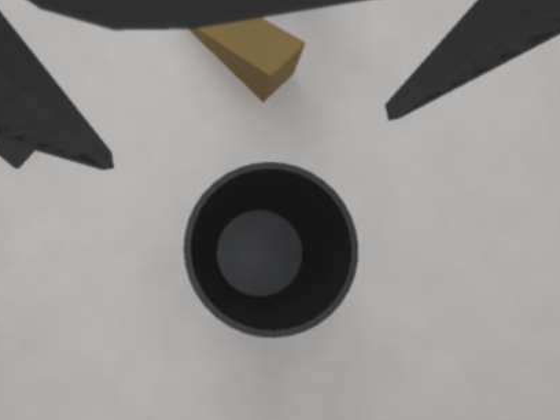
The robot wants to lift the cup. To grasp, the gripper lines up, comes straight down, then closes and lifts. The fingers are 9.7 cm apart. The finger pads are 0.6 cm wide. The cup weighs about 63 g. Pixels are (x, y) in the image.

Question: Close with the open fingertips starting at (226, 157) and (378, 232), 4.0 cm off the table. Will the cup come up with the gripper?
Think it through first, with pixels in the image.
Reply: Way in: clear.
The fingers overlap it by 3.4 cm from their tips.
They only catch its edge, so the first finger pushes it aside.
Answer: No
